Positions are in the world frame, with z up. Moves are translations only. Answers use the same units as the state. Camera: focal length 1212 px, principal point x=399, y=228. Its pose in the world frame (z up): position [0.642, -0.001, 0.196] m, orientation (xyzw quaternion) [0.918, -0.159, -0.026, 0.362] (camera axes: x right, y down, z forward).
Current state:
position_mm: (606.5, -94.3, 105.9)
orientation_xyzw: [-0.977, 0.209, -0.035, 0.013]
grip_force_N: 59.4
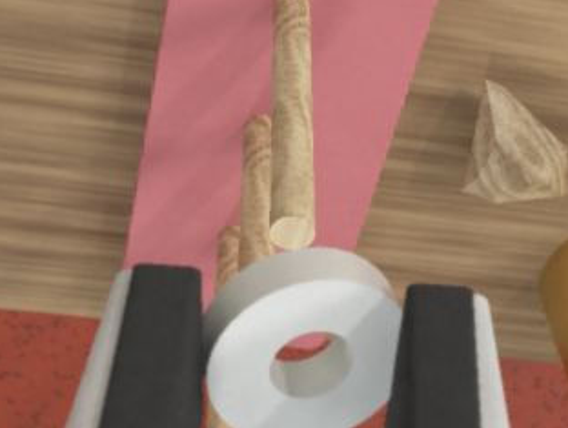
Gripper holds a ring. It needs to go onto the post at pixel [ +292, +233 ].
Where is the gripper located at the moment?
(606.5, -94.3, 105.9)
